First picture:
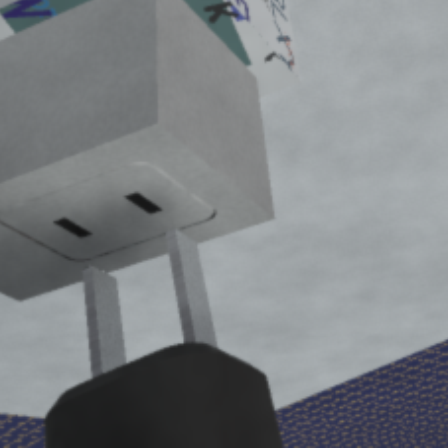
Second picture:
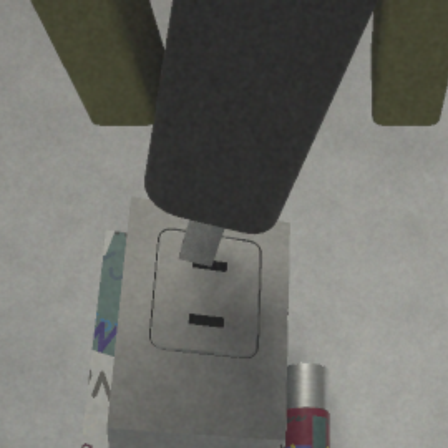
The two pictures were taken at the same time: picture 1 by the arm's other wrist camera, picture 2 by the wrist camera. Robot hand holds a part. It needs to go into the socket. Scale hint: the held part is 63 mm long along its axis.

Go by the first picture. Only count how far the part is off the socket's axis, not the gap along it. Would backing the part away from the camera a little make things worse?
No
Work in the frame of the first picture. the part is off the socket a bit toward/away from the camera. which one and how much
toward, 7.3 mm
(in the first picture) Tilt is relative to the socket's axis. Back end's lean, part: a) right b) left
a
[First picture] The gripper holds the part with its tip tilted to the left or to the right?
The tip is tilted to the left.
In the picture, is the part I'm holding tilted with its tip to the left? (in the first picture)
Yes
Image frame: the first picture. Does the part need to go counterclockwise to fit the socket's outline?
Yes
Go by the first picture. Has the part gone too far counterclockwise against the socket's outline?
No
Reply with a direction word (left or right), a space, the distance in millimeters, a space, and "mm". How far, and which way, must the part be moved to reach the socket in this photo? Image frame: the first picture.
left 4.6 mm
